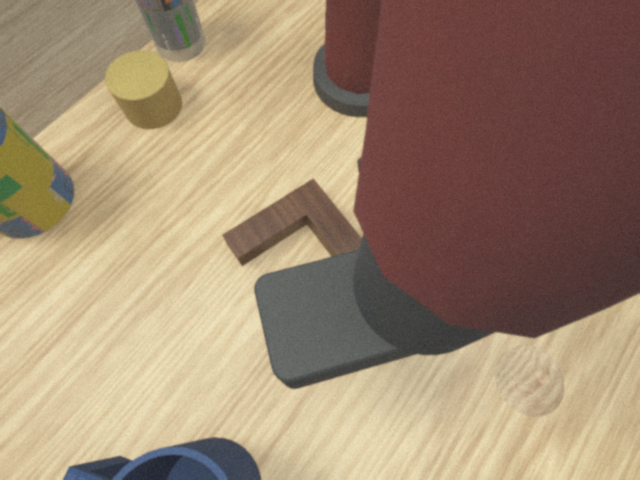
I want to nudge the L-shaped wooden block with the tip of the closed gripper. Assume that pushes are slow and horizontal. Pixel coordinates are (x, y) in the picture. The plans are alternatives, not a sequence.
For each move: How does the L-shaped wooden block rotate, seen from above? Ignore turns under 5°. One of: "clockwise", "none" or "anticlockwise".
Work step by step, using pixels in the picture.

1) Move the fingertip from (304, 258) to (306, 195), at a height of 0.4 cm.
Center of mass: (308, 233)
Looking along the push, its line passes 0.3 cm left of the center of mass.
The fingertip meets that side 53° from head-on, so it slides along it, and the force ends up left of the center of mass.
That turns it clockwise.
Answer: clockwise

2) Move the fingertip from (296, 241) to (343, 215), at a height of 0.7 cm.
Center of mass: (308, 233)
The line of the push goes through the center of mass.
That leaves almost no lever to turn it.
Answer: none

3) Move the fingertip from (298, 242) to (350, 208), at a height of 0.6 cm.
Center of mass: (308, 233)
Looking along the push, its line passes 0.1 cm right of the center of mass.
That leaves almost no lever to turn it.
Answer: none
